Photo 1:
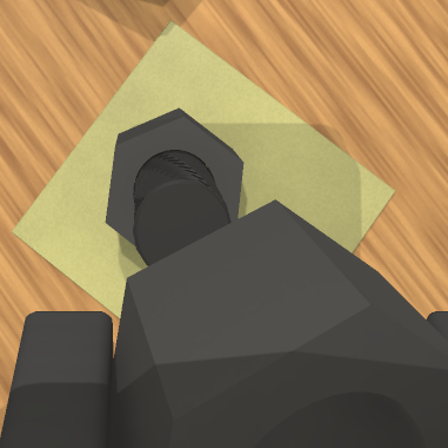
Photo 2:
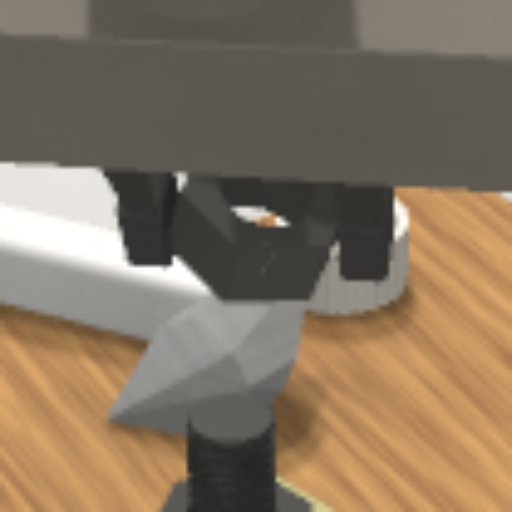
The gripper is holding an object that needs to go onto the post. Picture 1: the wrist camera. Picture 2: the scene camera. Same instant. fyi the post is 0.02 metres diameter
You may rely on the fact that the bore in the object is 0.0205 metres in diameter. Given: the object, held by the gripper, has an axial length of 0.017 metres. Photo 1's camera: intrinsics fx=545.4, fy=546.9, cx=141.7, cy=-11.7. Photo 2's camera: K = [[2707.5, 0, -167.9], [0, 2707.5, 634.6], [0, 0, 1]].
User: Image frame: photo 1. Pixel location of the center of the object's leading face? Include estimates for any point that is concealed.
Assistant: (245, 344)
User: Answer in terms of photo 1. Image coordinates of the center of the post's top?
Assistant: (183, 230)
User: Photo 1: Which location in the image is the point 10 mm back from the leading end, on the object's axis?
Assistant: (287, 422)
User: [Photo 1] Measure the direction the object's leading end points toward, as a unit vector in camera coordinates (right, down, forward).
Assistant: [-0.25, -0.16, 0.96]
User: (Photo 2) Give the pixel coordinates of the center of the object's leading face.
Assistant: (251, 243)
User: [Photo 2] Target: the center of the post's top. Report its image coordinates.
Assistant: (231, 417)
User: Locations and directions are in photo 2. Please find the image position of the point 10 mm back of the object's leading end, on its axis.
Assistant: (261, 211)
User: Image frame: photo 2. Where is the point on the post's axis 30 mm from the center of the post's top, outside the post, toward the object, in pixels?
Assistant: (230, 300)
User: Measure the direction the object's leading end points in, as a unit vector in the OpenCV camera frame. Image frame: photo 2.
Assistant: [-0.08, 0.55, 0.83]
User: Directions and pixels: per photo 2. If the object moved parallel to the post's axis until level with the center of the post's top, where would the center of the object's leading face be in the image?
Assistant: (251, 414)
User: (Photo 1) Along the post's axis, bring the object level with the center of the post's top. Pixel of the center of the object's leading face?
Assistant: (204, 221)
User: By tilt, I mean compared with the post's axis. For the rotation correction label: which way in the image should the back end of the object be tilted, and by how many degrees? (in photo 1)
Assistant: Left, 10°
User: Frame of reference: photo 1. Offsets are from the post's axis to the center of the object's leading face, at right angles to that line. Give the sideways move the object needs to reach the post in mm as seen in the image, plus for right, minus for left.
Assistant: -4.5 mm
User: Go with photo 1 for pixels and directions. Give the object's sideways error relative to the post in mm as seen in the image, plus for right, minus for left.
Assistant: +4.5 mm
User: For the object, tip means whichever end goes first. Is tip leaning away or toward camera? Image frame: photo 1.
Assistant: toward
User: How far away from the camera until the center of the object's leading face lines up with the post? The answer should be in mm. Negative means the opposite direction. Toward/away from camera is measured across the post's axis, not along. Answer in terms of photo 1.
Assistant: 0.6
